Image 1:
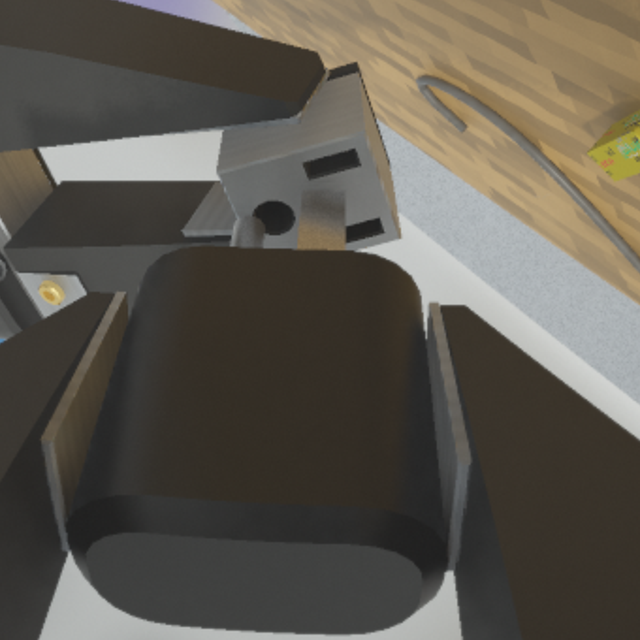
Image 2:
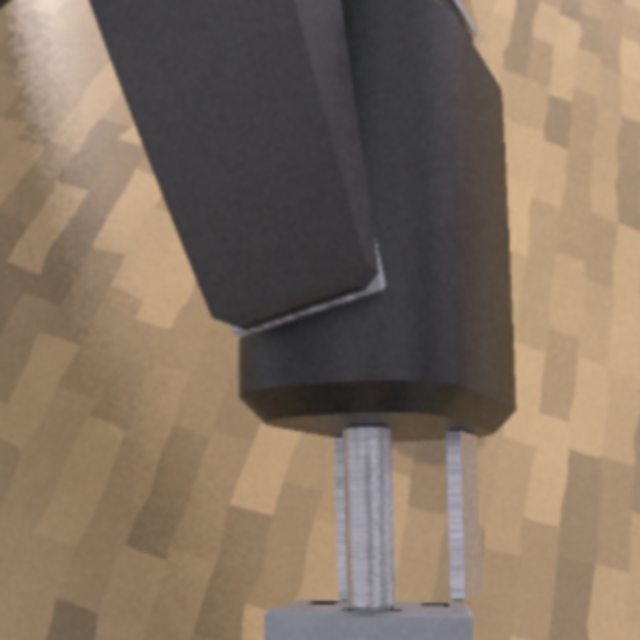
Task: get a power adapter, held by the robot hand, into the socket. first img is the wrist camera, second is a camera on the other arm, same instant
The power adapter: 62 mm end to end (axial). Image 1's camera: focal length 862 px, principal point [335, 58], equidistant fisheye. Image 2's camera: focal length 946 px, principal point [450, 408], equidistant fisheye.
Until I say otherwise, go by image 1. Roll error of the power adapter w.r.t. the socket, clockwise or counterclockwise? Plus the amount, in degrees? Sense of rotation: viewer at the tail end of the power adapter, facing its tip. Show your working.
Across its tip, its midline runs from [234, 226] to [344, 229]
Matched to the socket, that would run from [237, 240] to [341, 215]
So it's rolled about 18° clockwise
Answer: clockwise, 18 degrees
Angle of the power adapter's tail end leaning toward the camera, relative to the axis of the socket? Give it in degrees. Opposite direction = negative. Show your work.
If it were straight, the power adapter would be seen about 36° from end-on
It's seen about 35° from end-on
Its tail end leans 36 - 35 = 1° toward the camera, so its tip points away from the camera
Answer: 1
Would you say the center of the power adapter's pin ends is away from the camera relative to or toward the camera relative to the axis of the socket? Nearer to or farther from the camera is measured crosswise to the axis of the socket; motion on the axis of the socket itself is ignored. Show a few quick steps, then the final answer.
Image 1: tip at [289, 228], socket at [311, 208]
Image 2: tip at [393, 604], socket at [375, 606]
Let g be the gap along the axis, d the offset away from image 1's camera, and s the offset to the right in image 1
s ≈ -3.3 mm
In image 1 it looks 3.0 mm out along the axis: 0.57 g + 0.82 d + 0.02 s = 3.0
In image 2 it looks 0.3 mm out along the axis: 1.0 g - 0.02 d + 0.05 s = 0.3
Solving: g = 0.5 mm, d = 3.4 mm
Answer: away
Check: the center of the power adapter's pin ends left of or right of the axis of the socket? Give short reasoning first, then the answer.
Tip at [289, 228], socket at [311, 208]
Gap along the axis ≈ 0.5 mm
Pushed straight in, it lands at [289, 226]
Its miss has a component of 22.1 px left
Scale that way ≈ 6.74 px/mm
Offset = 22.1 / 6.74 = 3.3 mm
Answer: left
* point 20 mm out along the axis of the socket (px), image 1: [312, 296]
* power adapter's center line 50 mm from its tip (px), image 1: [261, 498]
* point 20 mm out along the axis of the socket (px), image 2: [378, 422]
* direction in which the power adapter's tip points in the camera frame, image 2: [0.03, 0.99, -0.12]
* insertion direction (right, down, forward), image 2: [-0.01, 0.99, -0.15]
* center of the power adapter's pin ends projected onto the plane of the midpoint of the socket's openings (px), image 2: [393, 608]
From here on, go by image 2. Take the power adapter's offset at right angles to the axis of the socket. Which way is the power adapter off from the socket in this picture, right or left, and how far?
Right, 1.9 mm
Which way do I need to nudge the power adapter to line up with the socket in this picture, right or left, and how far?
Left, 1.9 mm
